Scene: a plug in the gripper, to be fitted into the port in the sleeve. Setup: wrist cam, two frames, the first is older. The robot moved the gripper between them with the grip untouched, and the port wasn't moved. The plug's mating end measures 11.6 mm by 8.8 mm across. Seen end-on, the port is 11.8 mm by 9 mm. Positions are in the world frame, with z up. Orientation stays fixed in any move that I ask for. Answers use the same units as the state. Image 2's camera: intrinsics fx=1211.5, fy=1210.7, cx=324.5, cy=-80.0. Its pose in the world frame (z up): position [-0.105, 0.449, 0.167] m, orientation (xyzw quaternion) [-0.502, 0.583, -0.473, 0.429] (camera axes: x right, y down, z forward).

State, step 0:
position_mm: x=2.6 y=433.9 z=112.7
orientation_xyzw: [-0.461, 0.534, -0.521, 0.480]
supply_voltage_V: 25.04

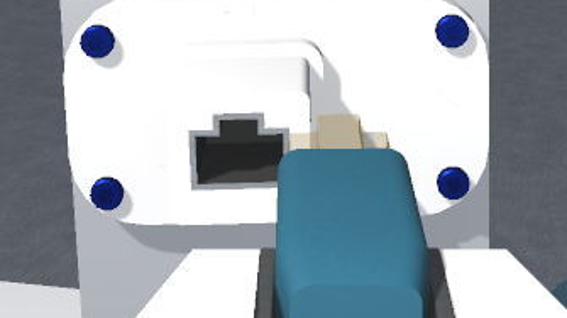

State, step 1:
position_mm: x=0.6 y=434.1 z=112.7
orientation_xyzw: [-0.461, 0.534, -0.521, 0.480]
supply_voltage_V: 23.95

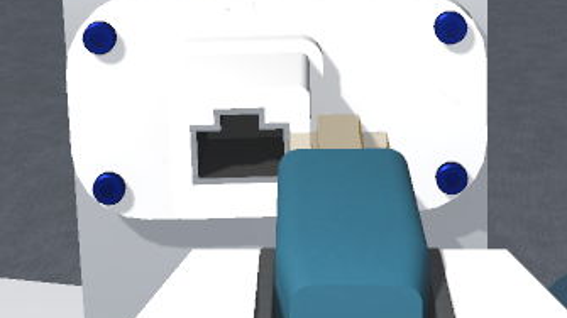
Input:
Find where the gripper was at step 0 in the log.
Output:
x=2.6 y=433.9 z=112.7
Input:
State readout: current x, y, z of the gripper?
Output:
x=0.6 y=434.1 z=112.7
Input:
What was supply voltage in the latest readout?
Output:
23.95 V
